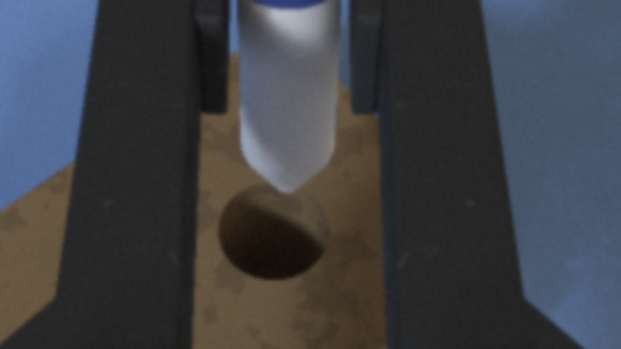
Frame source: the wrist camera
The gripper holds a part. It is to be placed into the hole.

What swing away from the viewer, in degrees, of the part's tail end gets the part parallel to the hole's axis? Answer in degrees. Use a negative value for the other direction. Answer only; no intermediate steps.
0

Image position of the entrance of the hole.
(273, 230)

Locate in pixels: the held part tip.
(287, 183)

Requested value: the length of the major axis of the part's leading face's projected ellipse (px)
22

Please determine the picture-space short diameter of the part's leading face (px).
19

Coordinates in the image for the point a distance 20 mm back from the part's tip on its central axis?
(288, 84)

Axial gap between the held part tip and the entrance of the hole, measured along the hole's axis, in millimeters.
11.1 mm

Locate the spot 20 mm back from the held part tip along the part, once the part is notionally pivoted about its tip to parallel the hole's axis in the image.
(290, 85)

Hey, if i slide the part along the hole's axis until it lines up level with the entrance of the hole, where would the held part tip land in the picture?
(286, 230)
